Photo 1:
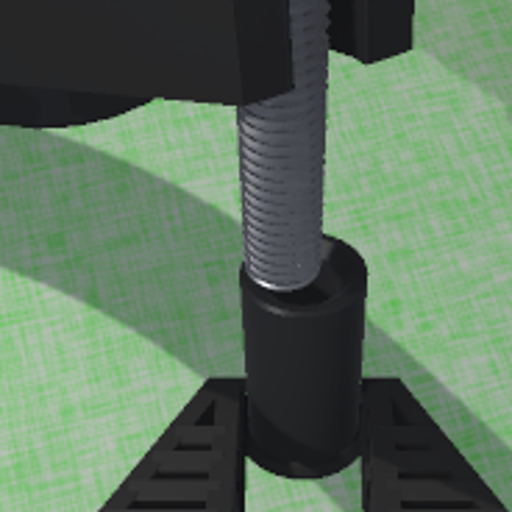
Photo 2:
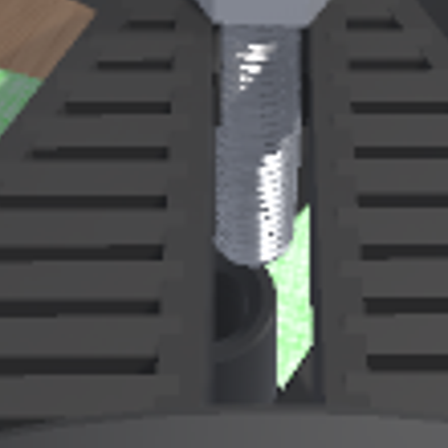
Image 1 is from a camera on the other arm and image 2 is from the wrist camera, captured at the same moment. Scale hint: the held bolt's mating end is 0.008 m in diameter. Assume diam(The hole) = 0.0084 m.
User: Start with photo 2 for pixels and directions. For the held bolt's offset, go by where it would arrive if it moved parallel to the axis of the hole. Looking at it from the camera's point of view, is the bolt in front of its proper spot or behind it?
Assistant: behind

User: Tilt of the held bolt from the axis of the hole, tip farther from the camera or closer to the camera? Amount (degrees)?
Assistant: 4 degrees closer

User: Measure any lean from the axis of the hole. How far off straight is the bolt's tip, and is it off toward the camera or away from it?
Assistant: 4°, toward the camera

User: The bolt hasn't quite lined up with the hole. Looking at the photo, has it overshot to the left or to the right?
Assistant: It has overshot to the right.
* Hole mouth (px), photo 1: (303, 270)
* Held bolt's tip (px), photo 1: (282, 264)
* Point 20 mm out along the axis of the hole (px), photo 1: (303, 106)
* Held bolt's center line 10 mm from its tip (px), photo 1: (282, 187)
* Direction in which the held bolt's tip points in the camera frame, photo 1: [-0.01, 0.57, 0.82]
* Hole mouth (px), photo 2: (205, 297)
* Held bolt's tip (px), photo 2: (252, 235)
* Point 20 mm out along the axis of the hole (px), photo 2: (197, 176)
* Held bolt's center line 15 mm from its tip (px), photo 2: (256, 131)
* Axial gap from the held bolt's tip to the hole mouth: 5 mm
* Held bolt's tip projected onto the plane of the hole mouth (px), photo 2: (253, 266)
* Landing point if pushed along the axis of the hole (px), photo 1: (283, 304)

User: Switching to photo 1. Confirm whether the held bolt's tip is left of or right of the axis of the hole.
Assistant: Left

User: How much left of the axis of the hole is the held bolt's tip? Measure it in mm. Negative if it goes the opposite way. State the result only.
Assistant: +2
